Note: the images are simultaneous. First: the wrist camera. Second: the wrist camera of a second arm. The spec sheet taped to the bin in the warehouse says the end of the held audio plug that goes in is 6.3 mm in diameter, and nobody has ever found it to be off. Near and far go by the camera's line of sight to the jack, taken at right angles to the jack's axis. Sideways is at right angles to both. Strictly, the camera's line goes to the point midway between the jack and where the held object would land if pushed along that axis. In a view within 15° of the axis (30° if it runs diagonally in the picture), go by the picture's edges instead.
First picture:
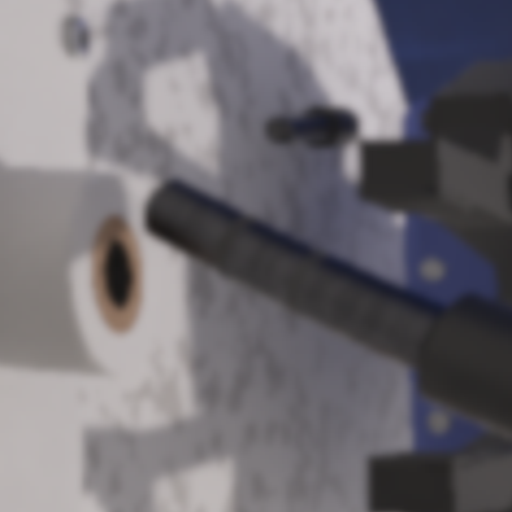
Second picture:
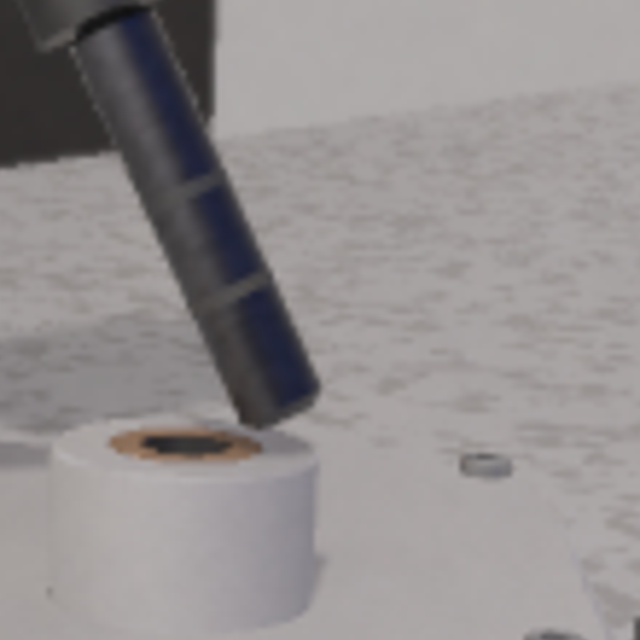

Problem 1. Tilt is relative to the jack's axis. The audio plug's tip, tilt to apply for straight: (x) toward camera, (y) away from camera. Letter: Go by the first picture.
x

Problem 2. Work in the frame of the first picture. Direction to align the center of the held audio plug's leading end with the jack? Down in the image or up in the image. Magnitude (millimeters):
6.7 mm down

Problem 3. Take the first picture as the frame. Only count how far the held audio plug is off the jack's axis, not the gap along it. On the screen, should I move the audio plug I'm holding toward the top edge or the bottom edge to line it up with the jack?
bottom

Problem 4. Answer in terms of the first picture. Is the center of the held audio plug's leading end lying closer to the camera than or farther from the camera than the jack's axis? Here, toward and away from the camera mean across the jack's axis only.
farther

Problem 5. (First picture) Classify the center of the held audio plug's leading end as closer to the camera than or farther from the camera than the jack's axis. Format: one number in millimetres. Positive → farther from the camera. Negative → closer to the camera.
3.3
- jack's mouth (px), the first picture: (118, 274)
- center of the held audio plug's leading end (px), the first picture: (158, 203)
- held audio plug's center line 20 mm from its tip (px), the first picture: (344, 299)
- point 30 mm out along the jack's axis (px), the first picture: (458, 272)
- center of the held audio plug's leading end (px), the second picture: (287, 417)
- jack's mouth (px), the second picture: (185, 445)
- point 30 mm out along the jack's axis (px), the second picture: (201, 11)
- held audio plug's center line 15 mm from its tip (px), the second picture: (198, 219)
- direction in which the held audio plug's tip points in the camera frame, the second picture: [0.42, 0.90, 0.14]
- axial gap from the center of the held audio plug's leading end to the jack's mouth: 2.8 mm
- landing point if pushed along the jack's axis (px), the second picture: (285, 457)
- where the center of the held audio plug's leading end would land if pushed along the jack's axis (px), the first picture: (129, 203)

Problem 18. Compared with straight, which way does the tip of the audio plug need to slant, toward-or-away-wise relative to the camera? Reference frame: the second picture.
Away from the camera

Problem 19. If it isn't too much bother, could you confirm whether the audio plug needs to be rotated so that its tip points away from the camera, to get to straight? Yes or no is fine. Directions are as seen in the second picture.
Yes
